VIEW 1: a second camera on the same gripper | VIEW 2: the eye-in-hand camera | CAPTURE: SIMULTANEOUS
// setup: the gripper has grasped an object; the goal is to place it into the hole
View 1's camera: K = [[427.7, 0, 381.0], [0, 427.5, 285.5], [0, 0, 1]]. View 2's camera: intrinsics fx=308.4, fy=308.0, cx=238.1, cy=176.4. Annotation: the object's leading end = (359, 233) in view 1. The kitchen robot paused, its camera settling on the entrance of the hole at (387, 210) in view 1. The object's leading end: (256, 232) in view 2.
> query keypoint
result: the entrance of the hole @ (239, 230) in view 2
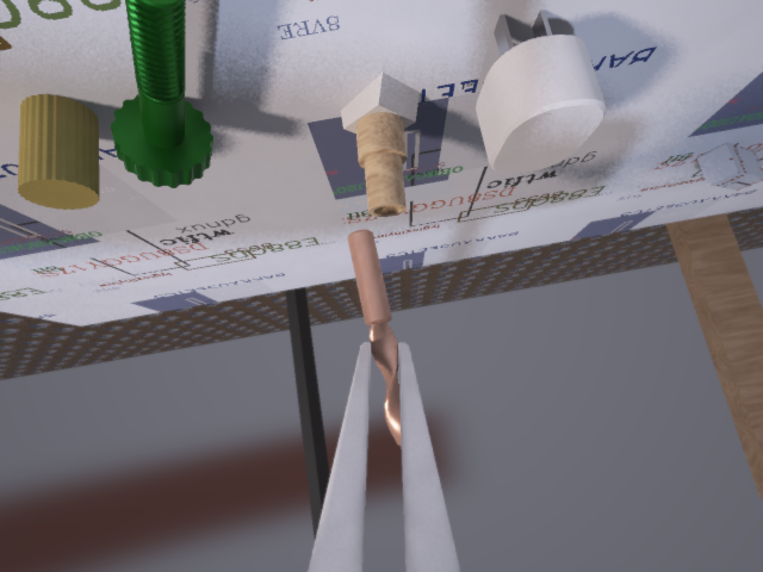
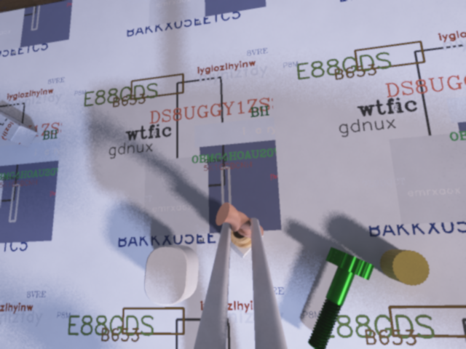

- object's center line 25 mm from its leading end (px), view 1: (374, 301)
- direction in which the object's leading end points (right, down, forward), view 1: [-0.21, -0.96, 0.16]
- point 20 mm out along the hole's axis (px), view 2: (236, 226)
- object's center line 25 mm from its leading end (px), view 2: (247, 227)
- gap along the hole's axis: 8 mm
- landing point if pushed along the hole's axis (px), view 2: (256, 233)
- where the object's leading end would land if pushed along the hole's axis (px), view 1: (357, 211)
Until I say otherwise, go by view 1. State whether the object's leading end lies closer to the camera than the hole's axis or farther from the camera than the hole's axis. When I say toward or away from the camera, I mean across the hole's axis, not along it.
closer
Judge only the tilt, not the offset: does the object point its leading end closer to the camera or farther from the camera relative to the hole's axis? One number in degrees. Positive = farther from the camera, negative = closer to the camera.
+1
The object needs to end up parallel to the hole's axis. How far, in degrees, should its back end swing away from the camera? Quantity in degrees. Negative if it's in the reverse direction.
+1
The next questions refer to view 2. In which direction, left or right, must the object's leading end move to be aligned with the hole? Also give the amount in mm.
11 mm left
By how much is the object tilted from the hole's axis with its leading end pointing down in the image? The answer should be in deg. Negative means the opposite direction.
-1
